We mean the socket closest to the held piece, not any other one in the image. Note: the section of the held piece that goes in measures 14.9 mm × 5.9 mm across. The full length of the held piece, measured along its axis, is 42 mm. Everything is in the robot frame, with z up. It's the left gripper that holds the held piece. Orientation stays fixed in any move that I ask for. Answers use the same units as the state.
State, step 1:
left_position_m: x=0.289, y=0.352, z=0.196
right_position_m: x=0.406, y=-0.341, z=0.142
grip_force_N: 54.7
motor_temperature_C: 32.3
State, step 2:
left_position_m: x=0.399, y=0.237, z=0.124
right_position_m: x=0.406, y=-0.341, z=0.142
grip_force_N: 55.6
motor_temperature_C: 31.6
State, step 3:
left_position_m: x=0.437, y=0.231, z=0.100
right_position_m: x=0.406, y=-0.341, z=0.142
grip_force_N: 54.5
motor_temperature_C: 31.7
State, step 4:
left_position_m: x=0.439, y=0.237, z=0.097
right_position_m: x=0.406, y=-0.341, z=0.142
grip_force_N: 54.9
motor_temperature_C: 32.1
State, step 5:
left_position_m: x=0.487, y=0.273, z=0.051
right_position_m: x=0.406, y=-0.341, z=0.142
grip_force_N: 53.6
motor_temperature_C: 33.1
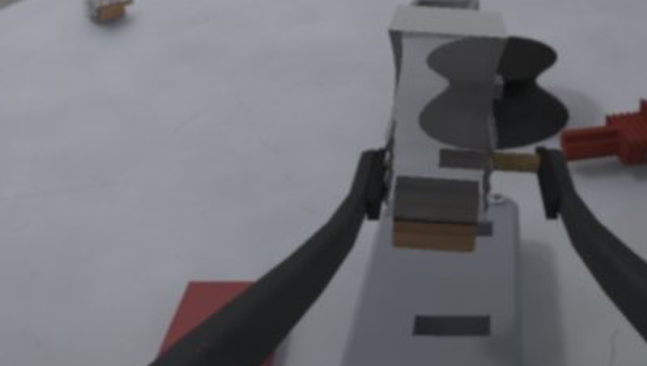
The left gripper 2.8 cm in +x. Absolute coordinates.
x=0.515, y=0.273, z=0.051
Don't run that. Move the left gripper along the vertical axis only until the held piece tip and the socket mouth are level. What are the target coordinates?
x=0.487, y=0.273, z=0.029
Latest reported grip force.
53.6 N
